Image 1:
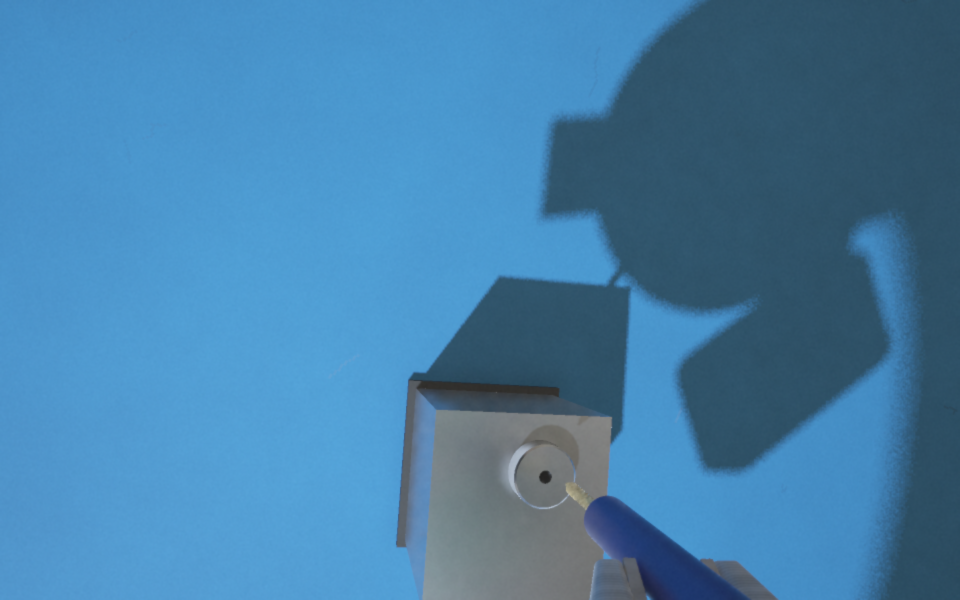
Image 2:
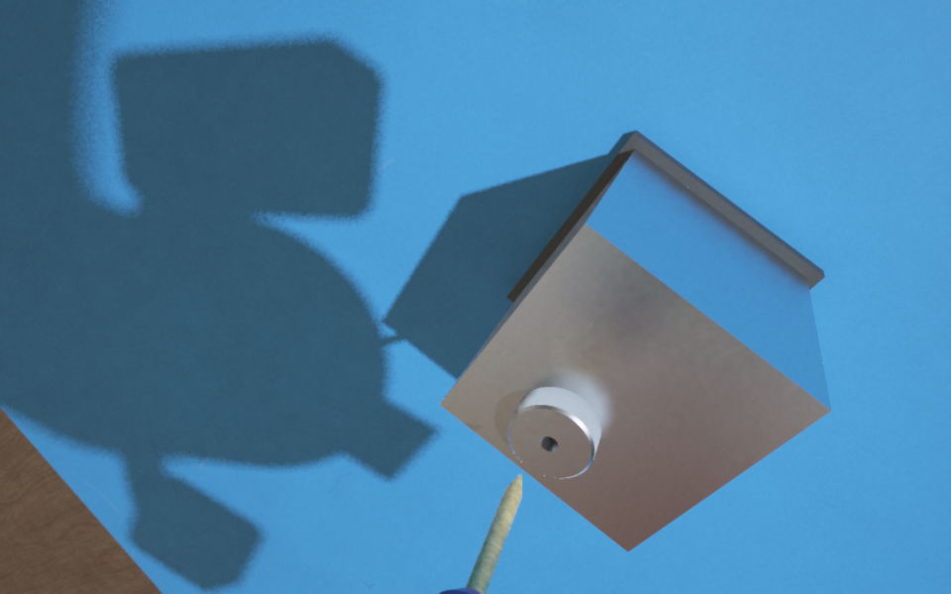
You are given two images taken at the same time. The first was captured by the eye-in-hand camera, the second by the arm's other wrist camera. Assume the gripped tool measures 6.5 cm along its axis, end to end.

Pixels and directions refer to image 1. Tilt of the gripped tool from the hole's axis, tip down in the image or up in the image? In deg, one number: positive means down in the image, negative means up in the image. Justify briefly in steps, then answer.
Tip at (566, 483)
30 mm back along its center line: (626, 536)
If it were straight, that would be at (634, 535)
The difference has a component of 0.6 px down in the image
At about 6.87 px/mm, that's 0.6 / 6.87 = 0.1 mm
Its rear end leans asin(0.1 / 30) = 0° that way
=> 0

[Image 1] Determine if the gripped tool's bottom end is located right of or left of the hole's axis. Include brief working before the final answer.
Tip at (566, 483), hole at (545, 477)
Gap along the axis ≈ 7.9 mm
Pushed straight in, it lands at (553, 473)
Its miss has a component of 8.2 px right
Scale that way ≈ 4.65 px/mm
Offset = 8.2 / 4.65 = 1.8 mm
=> Right

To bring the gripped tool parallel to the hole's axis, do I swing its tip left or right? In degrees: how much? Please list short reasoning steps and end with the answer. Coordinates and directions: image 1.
Tip at (566, 483)
30 mm back along its center line: (626, 536)
If it were straight, that would be at (634, 535)
The difference has a component of 8.4 px left
At about 6.35 px/mm, that's 8.4 / 6.35 = 1.3 mm
Its rear end leans asin(1.3 / 30) = 2° that way, so its tip points right
=> 2° left

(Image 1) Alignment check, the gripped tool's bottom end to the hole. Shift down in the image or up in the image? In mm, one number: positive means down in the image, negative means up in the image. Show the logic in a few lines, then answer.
Tip at (566, 483), hole at (545, 477)
Gap along the axis ≈ 7.9 mm
Pushed straight in, it lands at (553, 473)
Its miss has a component of 2.8 px up in the image
Scale that way ≈ 4.89 px/mm
Offset = 2.8 / 4.89 = 0.6 mm
=> 0.6
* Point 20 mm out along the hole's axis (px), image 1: (580, 505)
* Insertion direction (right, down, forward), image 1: [-0.20, 0.03, 0.98]
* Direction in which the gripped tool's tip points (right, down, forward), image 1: [-0.16, 0.03, 0.99]
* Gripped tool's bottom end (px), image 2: (520, 474)
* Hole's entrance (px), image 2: (549, 444)
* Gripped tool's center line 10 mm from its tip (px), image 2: (499, 530)
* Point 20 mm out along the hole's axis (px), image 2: (504, 547)
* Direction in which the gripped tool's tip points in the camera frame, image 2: [0.33, -0.45, 0.83]
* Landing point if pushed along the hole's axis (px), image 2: (537, 439)
